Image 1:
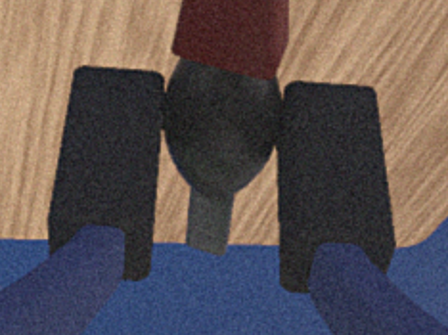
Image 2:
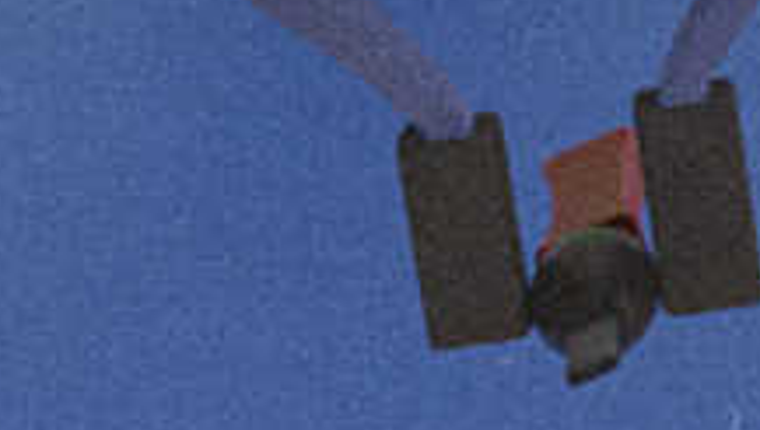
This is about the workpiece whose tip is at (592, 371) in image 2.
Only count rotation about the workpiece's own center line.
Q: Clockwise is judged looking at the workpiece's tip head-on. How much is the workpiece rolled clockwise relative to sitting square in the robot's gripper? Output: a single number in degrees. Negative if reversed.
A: -16
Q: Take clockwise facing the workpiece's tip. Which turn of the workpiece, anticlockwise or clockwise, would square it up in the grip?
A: clockwise
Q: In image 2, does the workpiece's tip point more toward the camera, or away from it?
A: toward
